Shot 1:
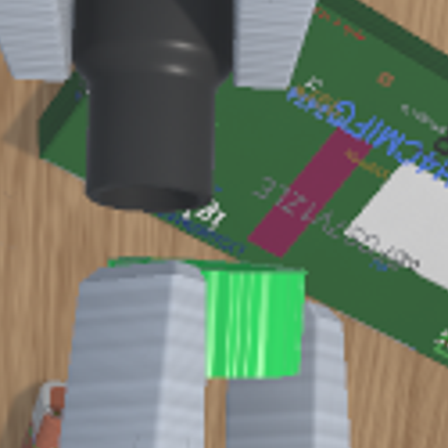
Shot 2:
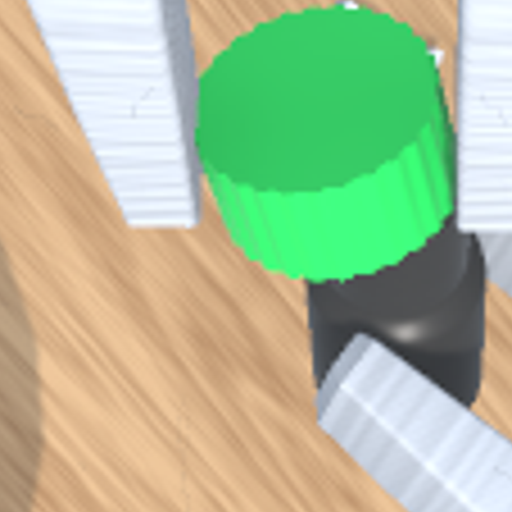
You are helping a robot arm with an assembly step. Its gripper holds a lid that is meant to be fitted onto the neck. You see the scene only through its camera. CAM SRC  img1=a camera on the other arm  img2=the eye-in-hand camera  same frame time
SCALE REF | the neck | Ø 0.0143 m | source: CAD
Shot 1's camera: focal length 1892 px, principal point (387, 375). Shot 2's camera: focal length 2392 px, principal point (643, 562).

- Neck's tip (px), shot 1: (149, 199)
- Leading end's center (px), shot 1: (207, 264)
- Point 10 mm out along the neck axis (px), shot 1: (146, 288)
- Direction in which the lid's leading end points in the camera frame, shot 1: [0.07, -0.99, -0.11]
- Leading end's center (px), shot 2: (341, 185)
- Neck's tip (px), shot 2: (393, 183)
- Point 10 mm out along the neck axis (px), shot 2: (391, 121)
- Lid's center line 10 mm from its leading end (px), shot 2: (316, 107)
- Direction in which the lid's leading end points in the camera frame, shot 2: [0.11, 0.54, 0.83]
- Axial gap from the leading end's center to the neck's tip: 0.70 cm
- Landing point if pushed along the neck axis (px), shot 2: (344, 227)
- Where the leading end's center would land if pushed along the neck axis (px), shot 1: (208, 202)
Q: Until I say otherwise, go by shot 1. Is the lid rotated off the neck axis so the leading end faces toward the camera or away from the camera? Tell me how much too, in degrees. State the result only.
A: Toward, 14°
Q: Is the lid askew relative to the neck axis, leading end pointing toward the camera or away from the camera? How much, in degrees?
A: Toward, 14°
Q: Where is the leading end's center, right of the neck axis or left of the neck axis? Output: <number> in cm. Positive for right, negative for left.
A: 0.66
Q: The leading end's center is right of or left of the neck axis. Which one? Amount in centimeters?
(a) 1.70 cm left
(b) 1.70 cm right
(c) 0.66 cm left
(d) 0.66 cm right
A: d
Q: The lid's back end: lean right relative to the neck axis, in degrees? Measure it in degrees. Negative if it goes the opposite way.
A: -2
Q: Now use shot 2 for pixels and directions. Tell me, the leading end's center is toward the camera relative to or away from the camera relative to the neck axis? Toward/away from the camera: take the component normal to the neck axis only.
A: Toward
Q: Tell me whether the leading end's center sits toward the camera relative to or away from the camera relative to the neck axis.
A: Toward
